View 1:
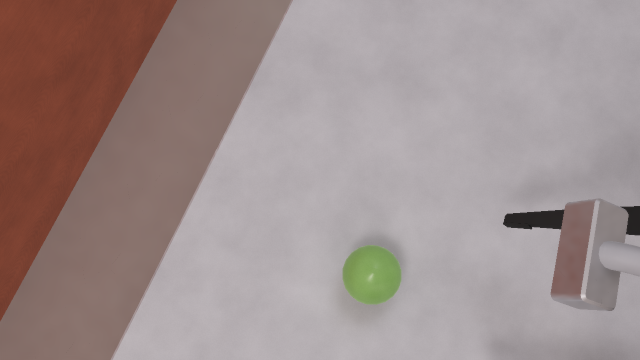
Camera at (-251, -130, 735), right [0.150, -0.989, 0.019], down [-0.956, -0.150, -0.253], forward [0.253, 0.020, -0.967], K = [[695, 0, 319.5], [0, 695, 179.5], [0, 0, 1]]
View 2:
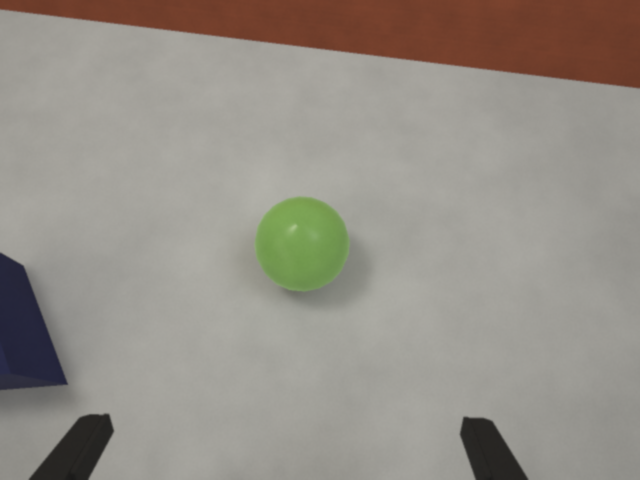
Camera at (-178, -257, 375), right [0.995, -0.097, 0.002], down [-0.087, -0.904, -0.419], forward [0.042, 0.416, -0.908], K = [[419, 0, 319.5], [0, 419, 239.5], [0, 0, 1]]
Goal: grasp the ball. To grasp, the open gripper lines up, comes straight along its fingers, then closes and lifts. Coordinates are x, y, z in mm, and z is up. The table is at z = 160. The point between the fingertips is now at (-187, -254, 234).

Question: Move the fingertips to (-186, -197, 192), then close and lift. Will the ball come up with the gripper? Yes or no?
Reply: No

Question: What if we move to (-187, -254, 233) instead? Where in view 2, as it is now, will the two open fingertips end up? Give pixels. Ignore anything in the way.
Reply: (114, 421) and (459, 424)

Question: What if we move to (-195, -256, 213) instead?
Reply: (117, 430) and (423, 433)
